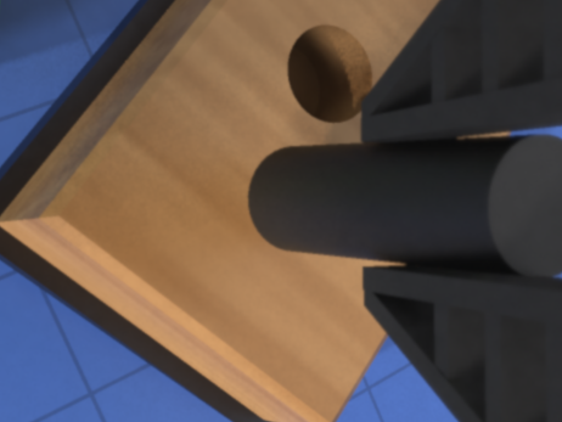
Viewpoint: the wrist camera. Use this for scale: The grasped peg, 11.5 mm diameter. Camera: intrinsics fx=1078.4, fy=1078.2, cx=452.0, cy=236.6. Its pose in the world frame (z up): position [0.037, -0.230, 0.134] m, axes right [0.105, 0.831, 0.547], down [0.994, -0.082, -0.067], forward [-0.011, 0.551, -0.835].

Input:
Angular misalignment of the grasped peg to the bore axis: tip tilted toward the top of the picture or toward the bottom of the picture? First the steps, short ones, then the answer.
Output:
Tip at [295, 198]
30 mm back along its center line: [466, 204]
If it were straight, that would be at [465, 183]
The difference has a component of 20.6 px toward the bottom of the picture
At about 11.57 px/mm, that's 20.6 / 11.57 = 1.8 mm
Its tail end leans asin(1.8 / 30) = 3° that way, so its tip points toward the top of the picture
Answer: up

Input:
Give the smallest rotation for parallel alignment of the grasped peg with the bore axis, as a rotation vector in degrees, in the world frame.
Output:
[0, -3, 0]

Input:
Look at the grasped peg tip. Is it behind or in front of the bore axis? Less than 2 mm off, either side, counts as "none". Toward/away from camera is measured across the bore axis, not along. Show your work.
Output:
Tip at [295, 198], bore at [331, 74]
Gap along the axis ≈ 7.6 mm
Pushed straight in, it lands at [263, 201]
Its miss has a component of 91.4 px toward the viewer
Scale that way ≈ 7.52 px/mm
Offset = 91.4 / 7.52 = 12.2 mm
Answer: in front

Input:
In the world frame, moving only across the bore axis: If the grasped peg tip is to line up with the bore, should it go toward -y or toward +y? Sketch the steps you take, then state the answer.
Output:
Move toward the bottom of the picture ≈ -13.1 mm, along [0.99, 0.13, -0.06]
Move away from the viewer ≈ 12.2 mm, along [-0.14, 0.99, -0.05]
y: -13.1 × 0.13 + 12.2 × 0.99 = 10.4 mm
Answer: +y

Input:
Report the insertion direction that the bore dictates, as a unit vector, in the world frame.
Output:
[-0.06, -0.06, -1.00]

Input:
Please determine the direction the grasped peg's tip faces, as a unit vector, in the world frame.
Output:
[-0.12, -0.06, -0.99]

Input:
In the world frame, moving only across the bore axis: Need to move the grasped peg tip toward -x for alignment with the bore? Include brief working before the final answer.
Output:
Move toward the bottom of the picture ≈ -13.1 mm, along [0.99, 0.13, -0.06]
Move away from the viewer ≈ 12.2 mm, along [-0.14, 0.99, -0.05]
x: -13.1 × 0.99 + 12.2 × -0.14 = -14.7 mm
Answer: yes

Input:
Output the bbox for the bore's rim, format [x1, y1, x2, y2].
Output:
[287, 25, 372, 123]

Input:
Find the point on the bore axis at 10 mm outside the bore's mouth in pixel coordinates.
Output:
[376, 61]

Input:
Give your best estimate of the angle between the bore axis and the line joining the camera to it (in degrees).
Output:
32°

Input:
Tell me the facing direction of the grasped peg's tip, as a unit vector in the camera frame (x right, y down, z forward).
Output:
[-0.61, -0.04, 0.79]
